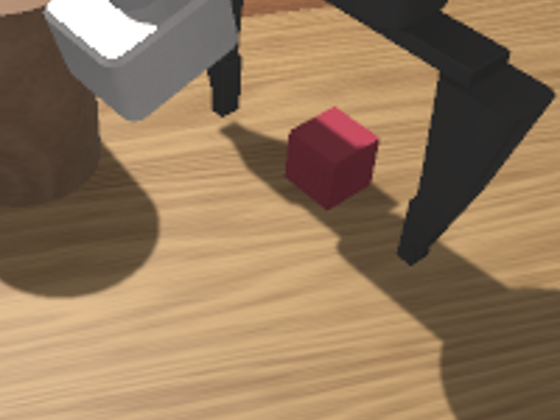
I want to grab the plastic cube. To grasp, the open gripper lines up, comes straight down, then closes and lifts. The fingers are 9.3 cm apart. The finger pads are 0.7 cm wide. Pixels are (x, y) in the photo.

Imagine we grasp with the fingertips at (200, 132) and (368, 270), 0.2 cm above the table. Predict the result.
The fingers miss it, and close on air.
